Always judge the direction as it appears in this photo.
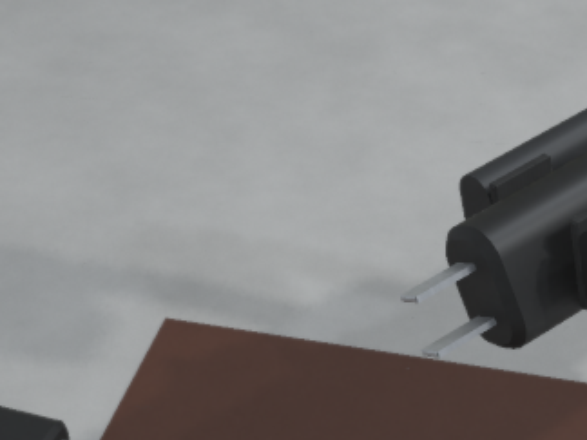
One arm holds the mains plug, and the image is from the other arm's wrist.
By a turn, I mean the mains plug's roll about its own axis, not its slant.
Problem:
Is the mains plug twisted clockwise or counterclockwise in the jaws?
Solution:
counterclockwise
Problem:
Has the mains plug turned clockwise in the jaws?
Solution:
no
